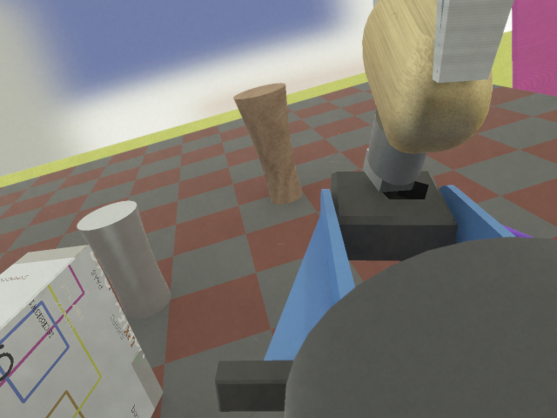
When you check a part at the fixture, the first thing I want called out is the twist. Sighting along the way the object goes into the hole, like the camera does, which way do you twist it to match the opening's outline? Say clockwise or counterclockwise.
clockwise
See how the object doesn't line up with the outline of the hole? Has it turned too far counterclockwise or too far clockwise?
counterclockwise
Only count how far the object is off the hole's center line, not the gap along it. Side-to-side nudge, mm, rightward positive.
5 mm
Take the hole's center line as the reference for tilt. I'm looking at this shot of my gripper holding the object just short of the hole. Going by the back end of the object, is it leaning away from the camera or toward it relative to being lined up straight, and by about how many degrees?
Toward the camera, 22.3°
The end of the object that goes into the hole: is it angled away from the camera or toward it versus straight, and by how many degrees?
Away from the camera, 22.3°
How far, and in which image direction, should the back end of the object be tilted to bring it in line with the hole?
7.6° to the left
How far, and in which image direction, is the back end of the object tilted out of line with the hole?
7.6° to the right
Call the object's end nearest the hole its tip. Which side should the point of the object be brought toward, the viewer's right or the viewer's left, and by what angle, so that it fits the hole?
The viewer's right, 7.6°
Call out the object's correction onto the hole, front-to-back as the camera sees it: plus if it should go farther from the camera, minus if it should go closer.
-2 mm
